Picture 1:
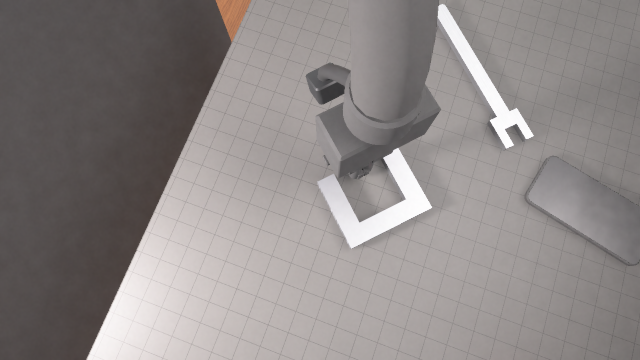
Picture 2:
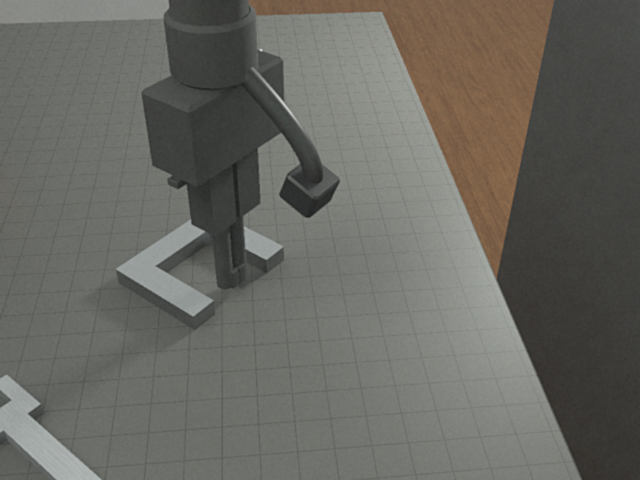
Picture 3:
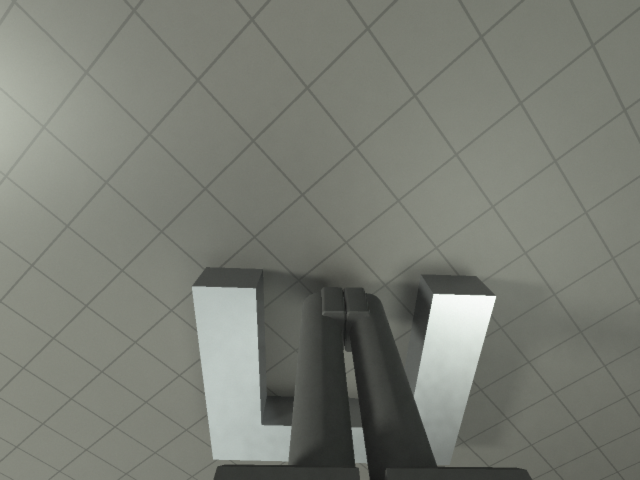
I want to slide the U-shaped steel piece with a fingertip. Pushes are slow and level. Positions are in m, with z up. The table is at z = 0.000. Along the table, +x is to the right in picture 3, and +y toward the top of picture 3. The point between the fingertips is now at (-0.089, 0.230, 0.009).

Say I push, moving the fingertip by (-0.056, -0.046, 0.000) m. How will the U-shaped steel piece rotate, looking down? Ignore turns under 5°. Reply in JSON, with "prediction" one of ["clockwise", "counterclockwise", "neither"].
{"prediction": "counterclockwise"}

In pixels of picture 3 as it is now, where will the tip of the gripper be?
(211, 396)

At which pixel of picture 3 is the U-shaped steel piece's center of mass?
(335, 388)

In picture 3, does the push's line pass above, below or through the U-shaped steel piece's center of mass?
Above it
